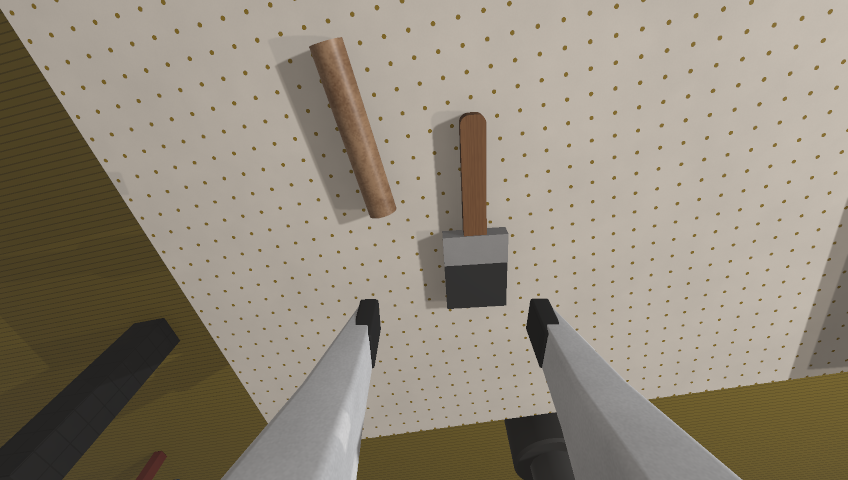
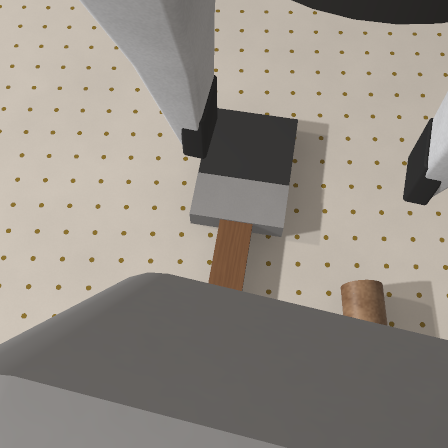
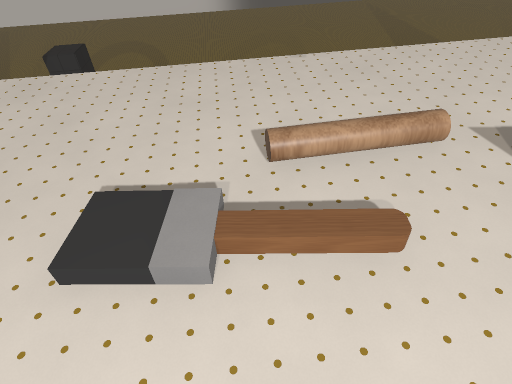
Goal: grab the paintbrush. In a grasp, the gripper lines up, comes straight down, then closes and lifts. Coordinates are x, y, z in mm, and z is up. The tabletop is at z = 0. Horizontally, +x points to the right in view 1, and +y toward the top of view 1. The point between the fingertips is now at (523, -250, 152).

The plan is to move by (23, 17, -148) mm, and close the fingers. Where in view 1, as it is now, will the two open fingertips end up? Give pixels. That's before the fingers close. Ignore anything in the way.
(432, 169) and (513, 168)

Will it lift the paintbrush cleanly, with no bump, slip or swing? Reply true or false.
true

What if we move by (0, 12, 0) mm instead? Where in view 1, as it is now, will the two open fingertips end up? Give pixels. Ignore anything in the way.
(378, 290) and (531, 289)

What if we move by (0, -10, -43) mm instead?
(390, 277) and (505, 277)
